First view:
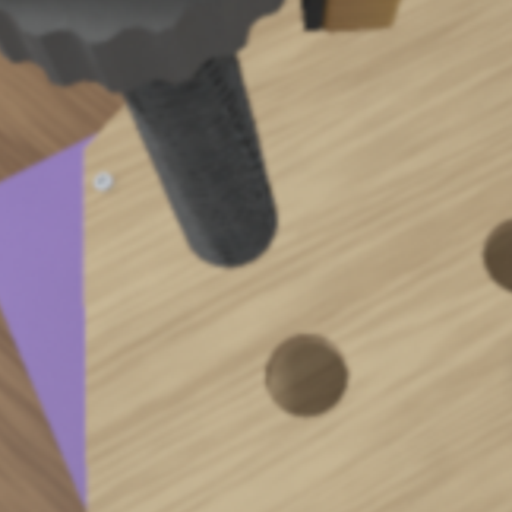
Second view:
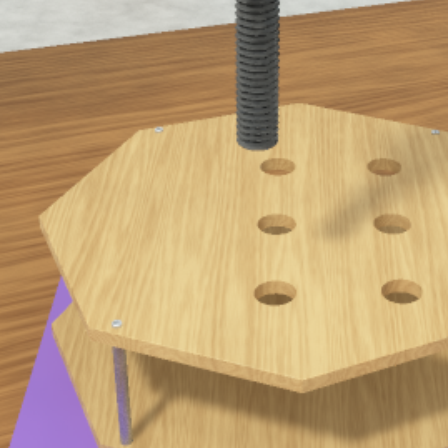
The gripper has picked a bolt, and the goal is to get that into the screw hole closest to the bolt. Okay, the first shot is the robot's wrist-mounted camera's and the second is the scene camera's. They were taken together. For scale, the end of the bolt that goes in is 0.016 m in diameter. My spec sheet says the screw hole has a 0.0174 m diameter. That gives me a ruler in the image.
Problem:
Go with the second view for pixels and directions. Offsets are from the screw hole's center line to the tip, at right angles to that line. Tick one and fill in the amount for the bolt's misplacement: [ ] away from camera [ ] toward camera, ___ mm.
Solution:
Toward camera, 4.1 mm
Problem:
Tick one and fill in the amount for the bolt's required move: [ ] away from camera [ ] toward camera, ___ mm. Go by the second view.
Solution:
Away from camera, 4.1 mm
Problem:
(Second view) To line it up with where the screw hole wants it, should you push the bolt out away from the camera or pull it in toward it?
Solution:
Push out
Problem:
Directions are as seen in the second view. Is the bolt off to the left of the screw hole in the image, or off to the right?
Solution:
It's off to the left.
